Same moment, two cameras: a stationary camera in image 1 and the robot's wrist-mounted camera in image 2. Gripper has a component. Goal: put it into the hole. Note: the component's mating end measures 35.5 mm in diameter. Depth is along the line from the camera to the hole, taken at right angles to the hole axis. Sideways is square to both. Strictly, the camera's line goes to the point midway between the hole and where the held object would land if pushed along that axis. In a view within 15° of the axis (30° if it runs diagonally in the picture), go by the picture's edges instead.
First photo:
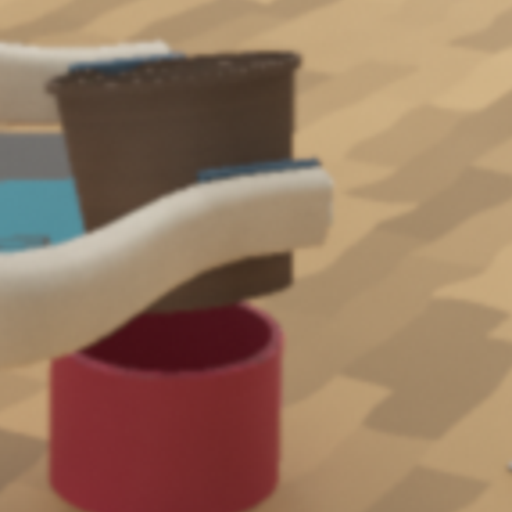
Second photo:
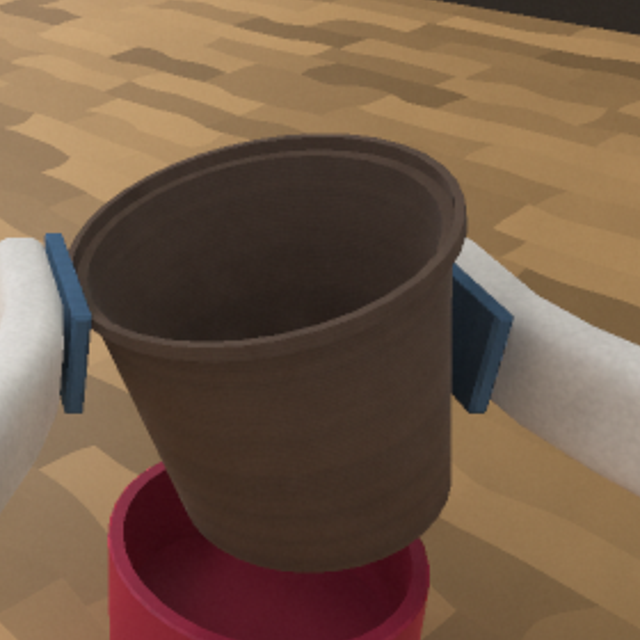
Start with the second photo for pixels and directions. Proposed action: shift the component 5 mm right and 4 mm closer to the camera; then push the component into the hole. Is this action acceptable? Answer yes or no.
No. That move goes the wrong way. Swing the component's top 13° right and 6° farther from the camera, pivoting on its leading end. Move the component 5 mm left and 4 mm closer to the camera. Then push it straight in.

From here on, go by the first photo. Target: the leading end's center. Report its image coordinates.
(196, 293)

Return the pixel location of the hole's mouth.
(167, 331)

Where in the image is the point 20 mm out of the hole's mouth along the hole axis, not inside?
(169, 228)

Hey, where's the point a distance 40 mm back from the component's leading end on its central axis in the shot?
(174, 74)

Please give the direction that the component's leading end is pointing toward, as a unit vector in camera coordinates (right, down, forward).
[0.10, 0.99, 0.08]

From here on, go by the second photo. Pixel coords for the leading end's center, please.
(309, 473)

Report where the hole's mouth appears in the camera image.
(261, 539)

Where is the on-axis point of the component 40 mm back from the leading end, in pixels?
(251, 237)

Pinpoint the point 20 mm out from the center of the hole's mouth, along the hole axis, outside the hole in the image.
(270, 427)

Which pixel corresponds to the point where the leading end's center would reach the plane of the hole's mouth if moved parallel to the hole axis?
(304, 524)

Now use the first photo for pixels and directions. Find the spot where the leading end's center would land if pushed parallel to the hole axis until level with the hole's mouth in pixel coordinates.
(195, 341)
